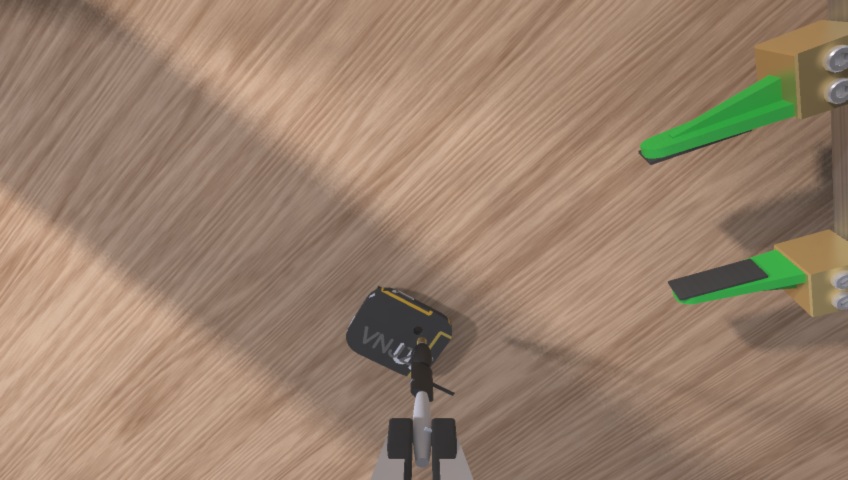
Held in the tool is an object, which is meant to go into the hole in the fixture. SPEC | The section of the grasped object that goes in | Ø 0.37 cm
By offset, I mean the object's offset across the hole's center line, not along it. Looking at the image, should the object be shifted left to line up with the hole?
Yes
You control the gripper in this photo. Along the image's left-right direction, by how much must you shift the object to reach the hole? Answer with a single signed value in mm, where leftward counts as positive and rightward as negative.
+1.5 mm
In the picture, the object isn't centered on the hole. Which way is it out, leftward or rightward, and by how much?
Rightward, 1.5 mm
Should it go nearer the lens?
No
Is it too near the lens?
Yes
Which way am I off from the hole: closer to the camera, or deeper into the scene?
Closer to the camera.
